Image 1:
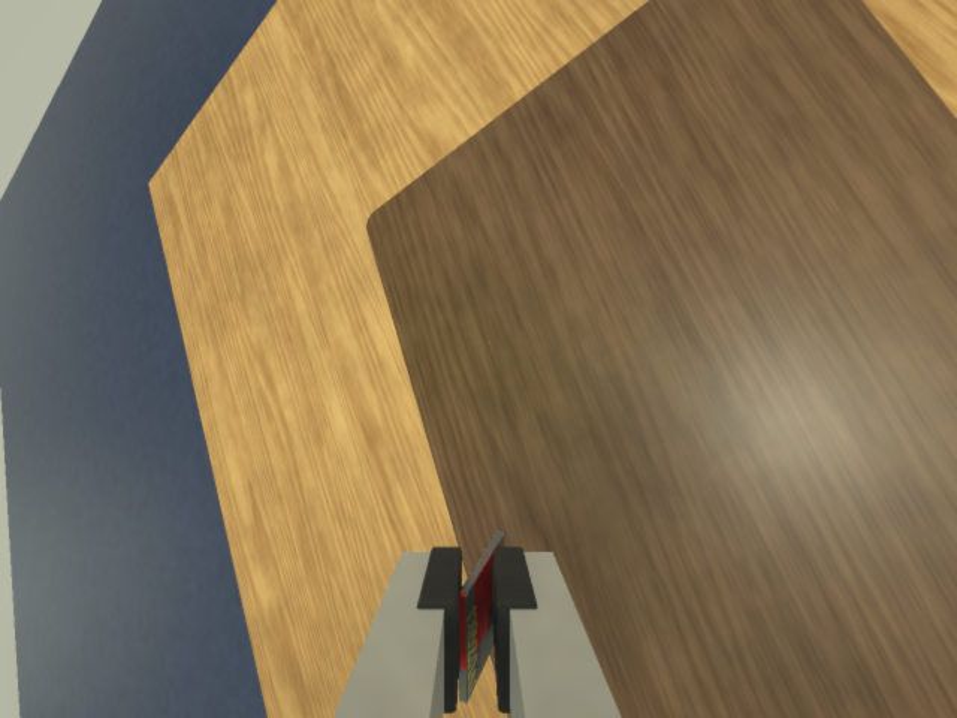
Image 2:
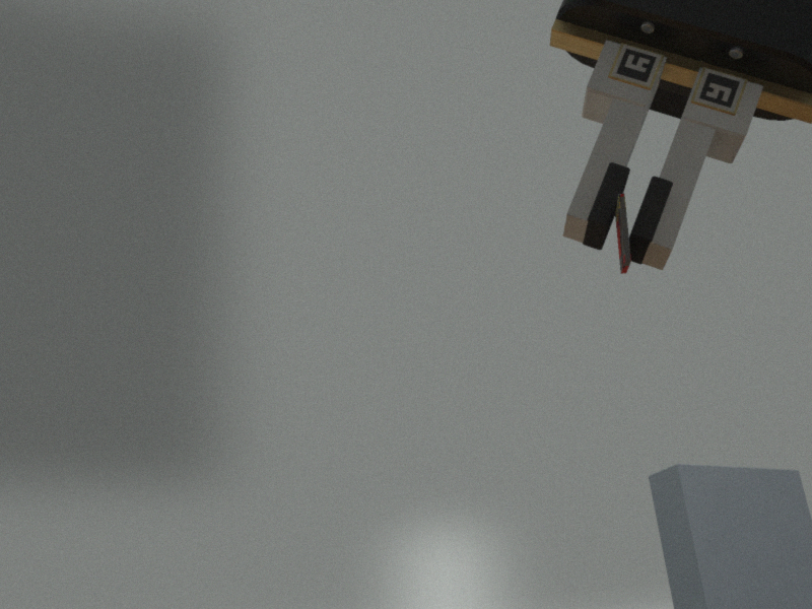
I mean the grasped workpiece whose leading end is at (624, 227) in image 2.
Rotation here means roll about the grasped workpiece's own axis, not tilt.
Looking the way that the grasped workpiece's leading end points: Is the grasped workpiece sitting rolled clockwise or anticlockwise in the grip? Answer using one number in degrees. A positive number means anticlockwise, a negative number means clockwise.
-25
